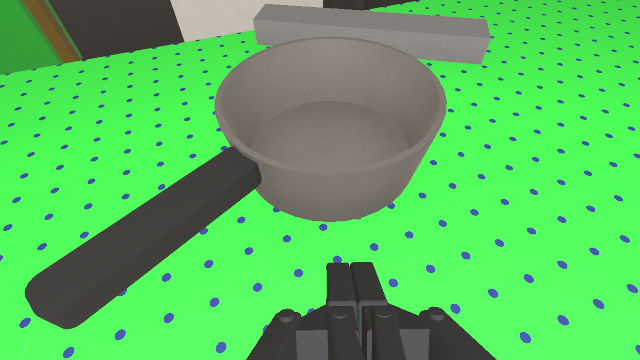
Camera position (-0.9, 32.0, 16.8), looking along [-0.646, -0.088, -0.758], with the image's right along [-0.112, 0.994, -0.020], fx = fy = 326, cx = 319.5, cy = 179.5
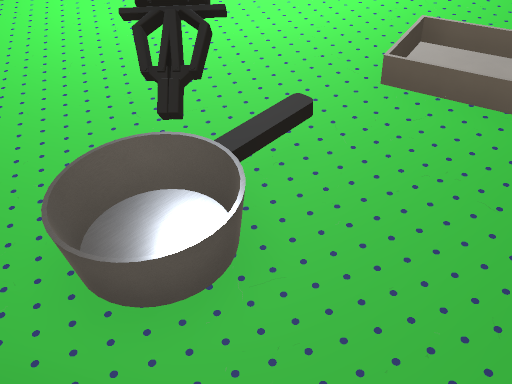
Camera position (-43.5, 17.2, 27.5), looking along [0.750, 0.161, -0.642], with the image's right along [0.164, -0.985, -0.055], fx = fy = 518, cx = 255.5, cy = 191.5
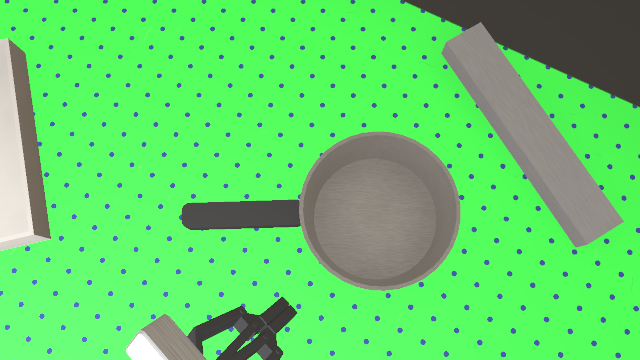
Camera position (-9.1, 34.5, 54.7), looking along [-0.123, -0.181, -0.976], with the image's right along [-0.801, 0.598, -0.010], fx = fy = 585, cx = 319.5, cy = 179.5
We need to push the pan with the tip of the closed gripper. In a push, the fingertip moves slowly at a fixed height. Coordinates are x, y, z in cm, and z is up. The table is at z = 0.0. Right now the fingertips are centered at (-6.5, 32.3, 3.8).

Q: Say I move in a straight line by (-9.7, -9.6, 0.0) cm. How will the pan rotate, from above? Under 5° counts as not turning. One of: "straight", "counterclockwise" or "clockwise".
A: clockwise

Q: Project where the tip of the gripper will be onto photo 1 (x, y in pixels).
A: (204, 121)
